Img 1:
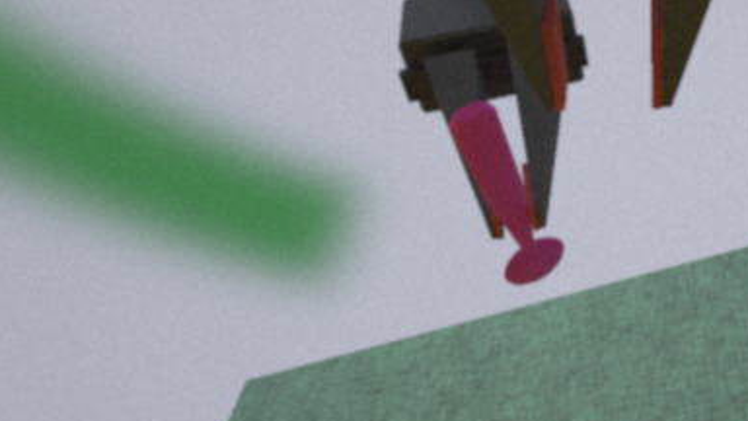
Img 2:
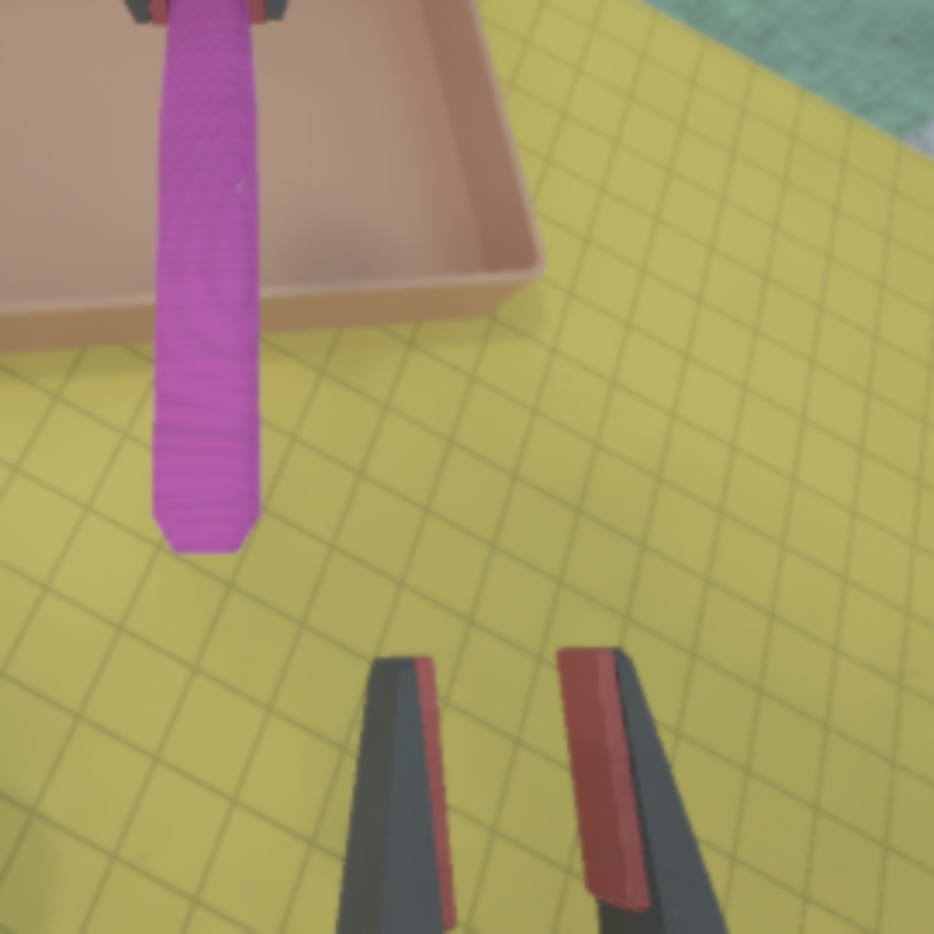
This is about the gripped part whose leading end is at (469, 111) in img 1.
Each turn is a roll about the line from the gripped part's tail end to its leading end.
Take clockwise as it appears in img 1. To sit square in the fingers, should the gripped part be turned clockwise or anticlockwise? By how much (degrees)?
18° clockwise
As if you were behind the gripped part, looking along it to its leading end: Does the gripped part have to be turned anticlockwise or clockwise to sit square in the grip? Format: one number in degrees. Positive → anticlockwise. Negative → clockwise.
18
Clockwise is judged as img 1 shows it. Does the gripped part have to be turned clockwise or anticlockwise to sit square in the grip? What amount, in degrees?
18° clockwise
